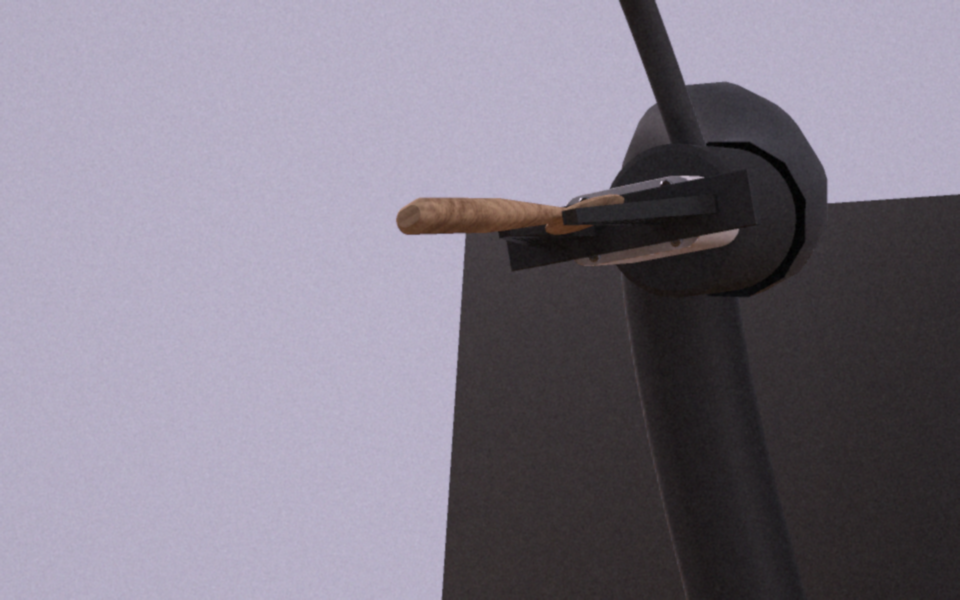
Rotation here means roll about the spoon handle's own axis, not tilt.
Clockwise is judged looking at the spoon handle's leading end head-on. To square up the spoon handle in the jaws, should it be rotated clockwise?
Yes
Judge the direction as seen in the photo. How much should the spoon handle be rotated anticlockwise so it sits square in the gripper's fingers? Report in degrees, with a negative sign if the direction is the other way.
-18
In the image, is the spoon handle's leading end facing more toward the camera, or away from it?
Toward
